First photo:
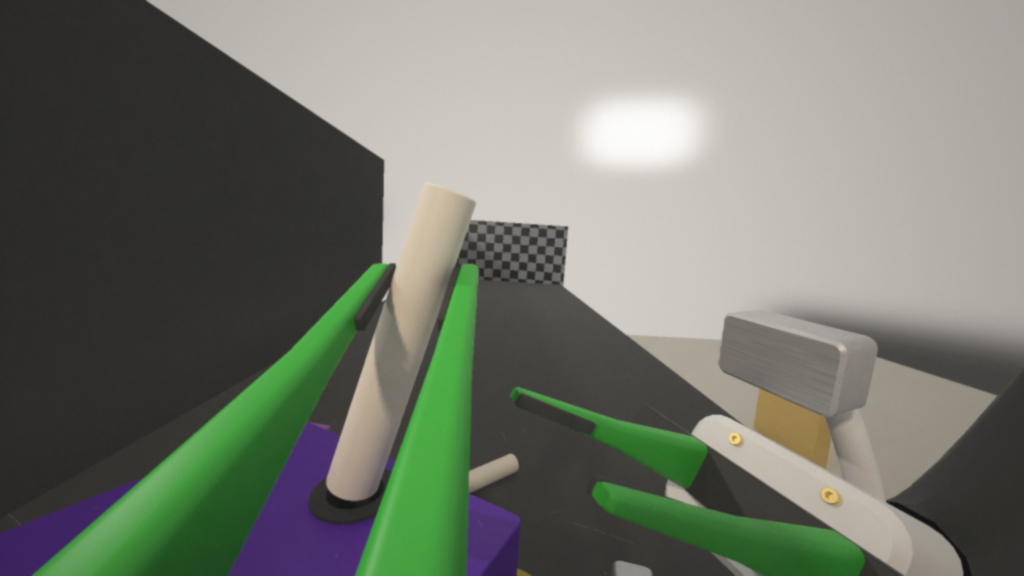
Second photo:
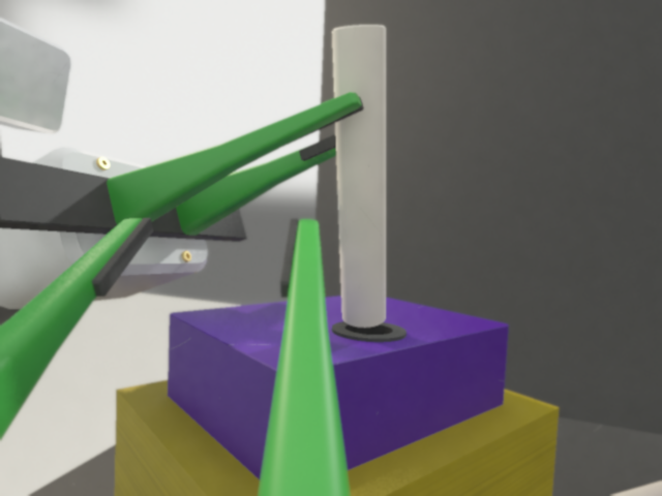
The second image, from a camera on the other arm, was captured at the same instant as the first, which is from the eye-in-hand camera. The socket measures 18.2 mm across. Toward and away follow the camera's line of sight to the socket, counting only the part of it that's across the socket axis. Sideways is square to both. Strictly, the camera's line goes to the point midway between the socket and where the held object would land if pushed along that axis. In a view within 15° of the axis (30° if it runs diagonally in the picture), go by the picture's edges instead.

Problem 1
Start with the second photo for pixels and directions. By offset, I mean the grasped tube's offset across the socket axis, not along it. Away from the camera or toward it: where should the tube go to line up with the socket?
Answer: Toward it
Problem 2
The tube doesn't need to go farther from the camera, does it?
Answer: No, it doesn't.
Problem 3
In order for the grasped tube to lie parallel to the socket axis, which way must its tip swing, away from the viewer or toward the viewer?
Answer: Toward
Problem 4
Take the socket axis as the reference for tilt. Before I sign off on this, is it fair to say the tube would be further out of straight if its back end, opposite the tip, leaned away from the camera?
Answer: No
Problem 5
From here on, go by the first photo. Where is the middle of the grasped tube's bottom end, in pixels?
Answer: (353, 482)
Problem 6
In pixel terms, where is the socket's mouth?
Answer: (355, 490)
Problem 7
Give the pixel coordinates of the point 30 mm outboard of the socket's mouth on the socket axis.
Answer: (356, 405)
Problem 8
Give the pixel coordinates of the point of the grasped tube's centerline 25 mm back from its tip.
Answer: (376, 413)
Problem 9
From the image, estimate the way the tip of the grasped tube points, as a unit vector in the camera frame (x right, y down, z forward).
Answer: [-0.34, 0.93, 0.10]
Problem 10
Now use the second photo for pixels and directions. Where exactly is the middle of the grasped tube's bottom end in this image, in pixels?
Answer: (364, 316)
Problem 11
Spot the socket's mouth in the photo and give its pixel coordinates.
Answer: (368, 328)
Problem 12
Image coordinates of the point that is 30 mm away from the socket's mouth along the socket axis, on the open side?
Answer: (372, 249)
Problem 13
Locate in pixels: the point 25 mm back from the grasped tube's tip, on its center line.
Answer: (362, 254)
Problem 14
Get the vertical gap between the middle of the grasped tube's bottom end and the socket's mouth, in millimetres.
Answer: 4.4 mm
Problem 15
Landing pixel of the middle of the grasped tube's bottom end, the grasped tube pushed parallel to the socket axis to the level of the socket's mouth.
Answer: (363, 327)
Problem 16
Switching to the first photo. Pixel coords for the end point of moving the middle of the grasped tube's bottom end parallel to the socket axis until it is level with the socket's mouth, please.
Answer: (352, 494)
